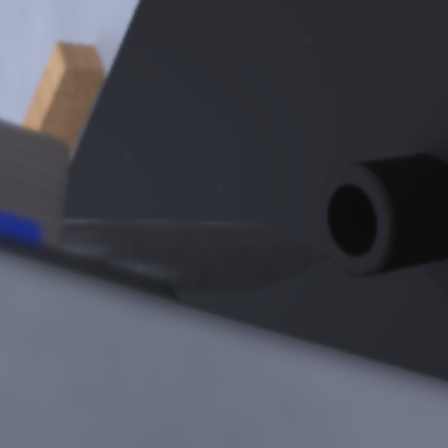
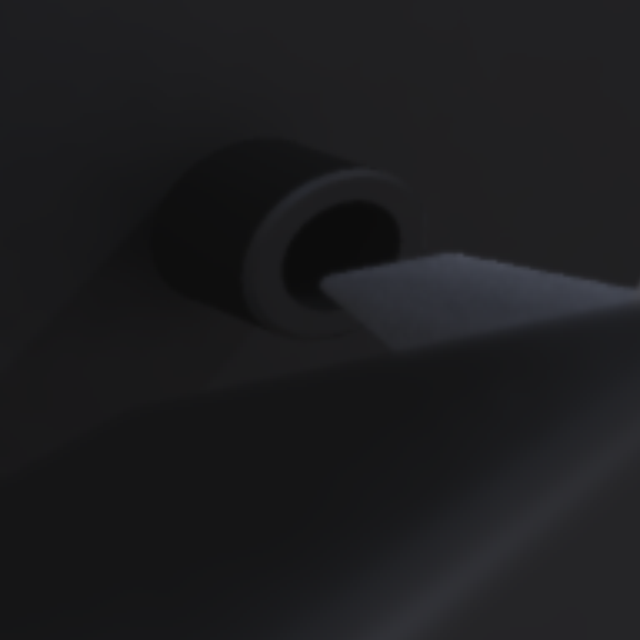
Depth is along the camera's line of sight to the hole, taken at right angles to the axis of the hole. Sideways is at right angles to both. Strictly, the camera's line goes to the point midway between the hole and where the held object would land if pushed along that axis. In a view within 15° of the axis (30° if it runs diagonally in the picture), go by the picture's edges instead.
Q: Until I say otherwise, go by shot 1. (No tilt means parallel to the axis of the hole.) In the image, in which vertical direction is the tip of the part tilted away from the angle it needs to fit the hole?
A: Down
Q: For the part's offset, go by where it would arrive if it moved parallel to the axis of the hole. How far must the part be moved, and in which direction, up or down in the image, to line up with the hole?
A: 2.7 mm up
